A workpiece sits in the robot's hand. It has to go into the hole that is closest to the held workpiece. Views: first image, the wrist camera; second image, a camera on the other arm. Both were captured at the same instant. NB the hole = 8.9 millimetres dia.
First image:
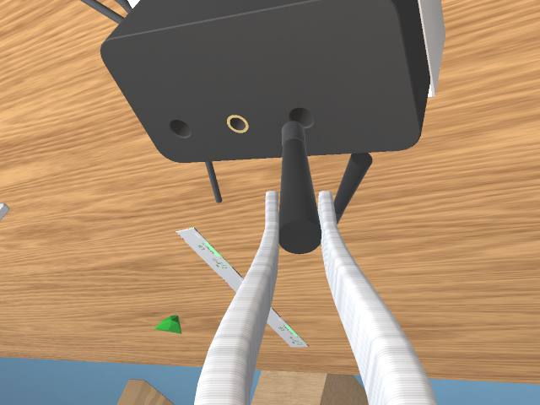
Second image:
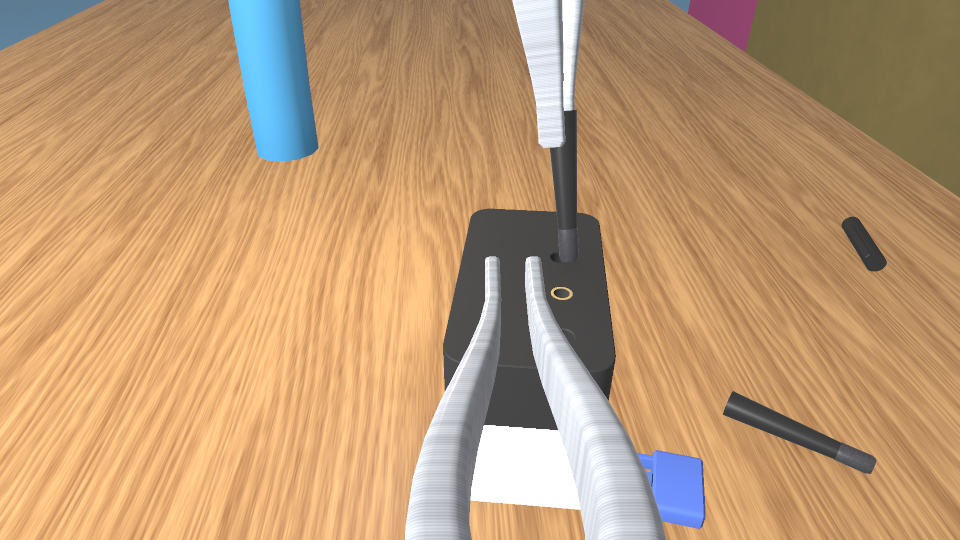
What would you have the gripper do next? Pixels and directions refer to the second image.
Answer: Swing the workpiece's tail end 8° right and 20° towards the camera, pivoting on its leading end. Move the workpiece 3.8 mm left and 4.1 mm away from the camera. Then push it straight in.
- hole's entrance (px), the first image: (301, 118)
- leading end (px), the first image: (292, 128)
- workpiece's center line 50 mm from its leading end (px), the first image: (298, 208)
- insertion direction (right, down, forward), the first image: [0.29, -0.73, 0.62]
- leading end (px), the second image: (569, 260)
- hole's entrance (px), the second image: (560, 257)
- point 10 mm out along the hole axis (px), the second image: (562, 238)
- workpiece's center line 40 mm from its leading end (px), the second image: (564, 168)
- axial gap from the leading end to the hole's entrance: 1.4 mm
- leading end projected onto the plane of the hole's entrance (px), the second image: (569, 262)
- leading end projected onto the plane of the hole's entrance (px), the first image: (293, 126)

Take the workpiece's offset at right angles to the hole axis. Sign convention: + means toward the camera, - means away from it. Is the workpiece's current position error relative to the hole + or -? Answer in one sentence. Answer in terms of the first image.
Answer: The error is -.

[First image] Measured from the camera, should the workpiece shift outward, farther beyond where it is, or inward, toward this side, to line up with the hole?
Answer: Inward
